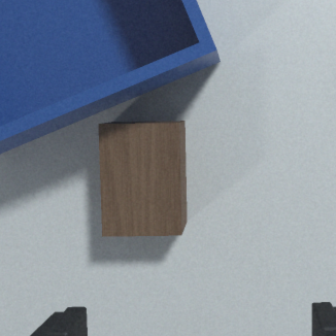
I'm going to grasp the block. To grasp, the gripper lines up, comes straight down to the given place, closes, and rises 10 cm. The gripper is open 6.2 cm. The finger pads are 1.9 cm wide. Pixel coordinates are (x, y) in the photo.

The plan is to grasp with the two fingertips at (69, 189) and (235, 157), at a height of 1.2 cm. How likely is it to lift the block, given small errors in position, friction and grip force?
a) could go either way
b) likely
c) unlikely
b
